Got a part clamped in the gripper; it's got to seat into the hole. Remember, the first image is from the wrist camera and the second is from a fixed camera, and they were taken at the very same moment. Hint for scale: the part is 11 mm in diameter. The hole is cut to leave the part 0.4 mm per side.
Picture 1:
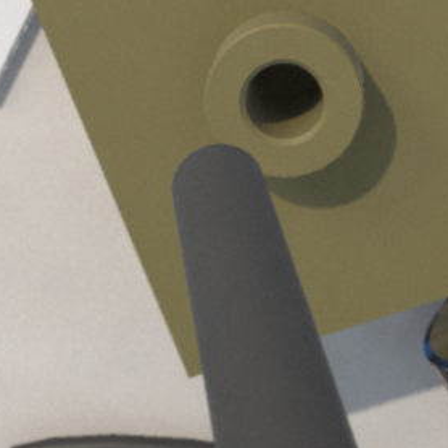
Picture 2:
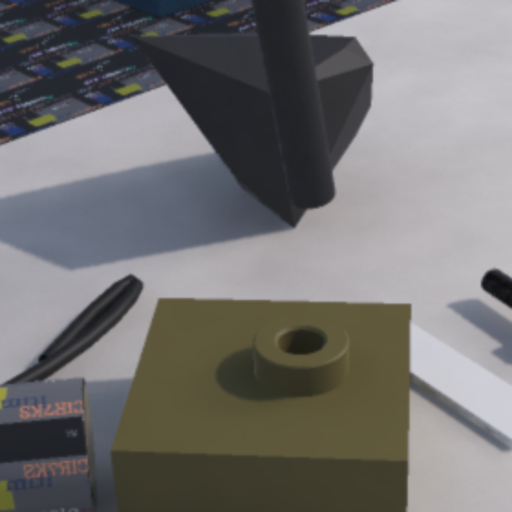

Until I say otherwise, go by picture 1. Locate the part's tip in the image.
[218, 187]

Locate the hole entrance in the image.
[284, 102]

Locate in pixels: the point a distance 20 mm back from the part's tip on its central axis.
[238, 266]

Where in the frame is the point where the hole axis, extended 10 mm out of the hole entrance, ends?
[280, 124]

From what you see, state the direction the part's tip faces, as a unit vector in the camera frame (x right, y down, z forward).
[-0.19, -0.31, 0.93]

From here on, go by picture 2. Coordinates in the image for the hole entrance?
[300, 339]

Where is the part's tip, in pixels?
[312, 194]

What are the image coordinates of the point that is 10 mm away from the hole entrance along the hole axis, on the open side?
[300, 305]

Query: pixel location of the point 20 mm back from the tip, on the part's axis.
[299, 124]

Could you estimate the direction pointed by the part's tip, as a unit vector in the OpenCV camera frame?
[0.16, 0.74, 0.65]

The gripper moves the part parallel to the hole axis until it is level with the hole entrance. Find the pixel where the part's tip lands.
[314, 328]

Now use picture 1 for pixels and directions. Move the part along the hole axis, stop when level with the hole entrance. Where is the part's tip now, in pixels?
[242, 95]

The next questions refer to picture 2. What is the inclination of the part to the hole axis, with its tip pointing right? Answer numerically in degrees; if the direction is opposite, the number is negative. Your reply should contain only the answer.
+8

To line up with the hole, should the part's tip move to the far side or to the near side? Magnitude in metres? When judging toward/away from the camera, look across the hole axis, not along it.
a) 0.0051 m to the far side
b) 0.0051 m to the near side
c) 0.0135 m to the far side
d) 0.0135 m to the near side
b

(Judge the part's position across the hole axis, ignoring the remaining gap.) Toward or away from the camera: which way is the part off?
Away from the camera

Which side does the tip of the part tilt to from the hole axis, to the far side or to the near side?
Far side

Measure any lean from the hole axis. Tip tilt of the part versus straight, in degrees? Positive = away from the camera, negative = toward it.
+9°

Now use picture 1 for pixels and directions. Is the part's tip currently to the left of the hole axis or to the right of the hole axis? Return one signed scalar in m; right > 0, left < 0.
-0.0062

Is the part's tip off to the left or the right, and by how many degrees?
The left, 12°

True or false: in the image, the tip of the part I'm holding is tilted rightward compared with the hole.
False
